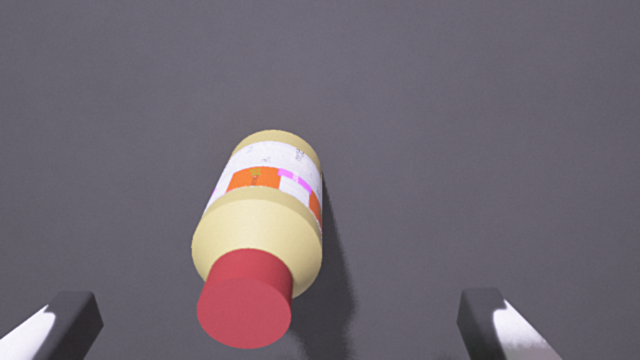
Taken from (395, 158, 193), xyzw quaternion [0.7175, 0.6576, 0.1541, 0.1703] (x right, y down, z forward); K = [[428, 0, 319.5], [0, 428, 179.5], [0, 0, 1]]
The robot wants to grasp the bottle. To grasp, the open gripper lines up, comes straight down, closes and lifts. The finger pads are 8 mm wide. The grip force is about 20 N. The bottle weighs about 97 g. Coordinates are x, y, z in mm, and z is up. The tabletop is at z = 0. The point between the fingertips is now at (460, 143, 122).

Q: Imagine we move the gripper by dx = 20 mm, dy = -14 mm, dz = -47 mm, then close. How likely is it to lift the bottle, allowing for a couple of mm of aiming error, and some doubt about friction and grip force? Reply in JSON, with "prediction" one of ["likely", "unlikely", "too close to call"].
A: {"prediction": "likely"}
